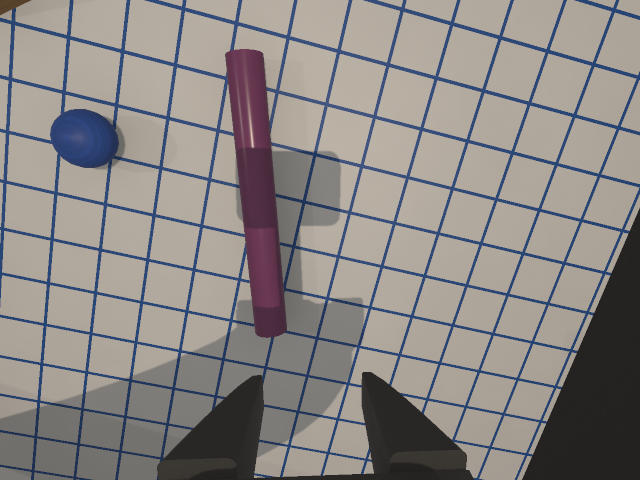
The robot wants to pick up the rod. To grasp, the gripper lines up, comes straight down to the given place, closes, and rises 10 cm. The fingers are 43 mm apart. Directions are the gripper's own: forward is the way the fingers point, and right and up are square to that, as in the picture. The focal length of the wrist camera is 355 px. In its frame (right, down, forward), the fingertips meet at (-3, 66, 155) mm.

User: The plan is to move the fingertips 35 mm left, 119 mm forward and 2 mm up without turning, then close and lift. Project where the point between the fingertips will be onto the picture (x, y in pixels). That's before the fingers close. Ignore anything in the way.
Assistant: (265, 290)

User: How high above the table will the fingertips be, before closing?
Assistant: 25 mm

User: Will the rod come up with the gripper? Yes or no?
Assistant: No
